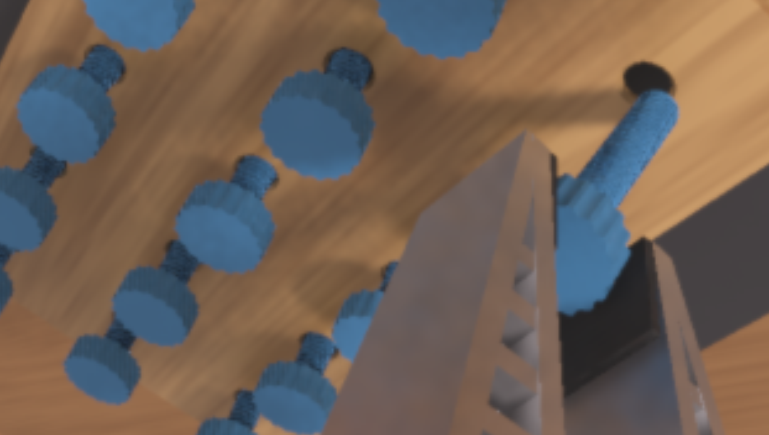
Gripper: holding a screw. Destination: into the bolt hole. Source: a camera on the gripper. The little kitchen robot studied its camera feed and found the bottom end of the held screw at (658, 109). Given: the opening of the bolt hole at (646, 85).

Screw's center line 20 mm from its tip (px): (604, 181)
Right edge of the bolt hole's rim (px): (670, 92)
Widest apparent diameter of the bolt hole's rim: 51 px
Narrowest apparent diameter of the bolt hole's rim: 39 px
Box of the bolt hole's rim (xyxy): [621, 65, 671, 105]
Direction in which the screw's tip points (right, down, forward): [0.33, -0.54, 0.77]
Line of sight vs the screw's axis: 31 deg
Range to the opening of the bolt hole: 15.1 cm
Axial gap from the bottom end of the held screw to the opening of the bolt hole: 1.7 mm
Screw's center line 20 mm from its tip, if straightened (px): (631, 214)
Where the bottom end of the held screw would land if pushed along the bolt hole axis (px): (660, 101)

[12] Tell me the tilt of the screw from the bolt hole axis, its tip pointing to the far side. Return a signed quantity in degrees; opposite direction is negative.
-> 10

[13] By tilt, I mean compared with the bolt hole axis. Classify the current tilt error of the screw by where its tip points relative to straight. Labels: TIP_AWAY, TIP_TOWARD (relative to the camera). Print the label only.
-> TIP_AWAY

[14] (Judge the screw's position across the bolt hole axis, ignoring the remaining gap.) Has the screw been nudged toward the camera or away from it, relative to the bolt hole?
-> Away from it

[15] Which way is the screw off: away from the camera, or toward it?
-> away

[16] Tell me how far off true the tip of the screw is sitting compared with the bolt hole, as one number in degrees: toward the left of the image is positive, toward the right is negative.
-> -12°
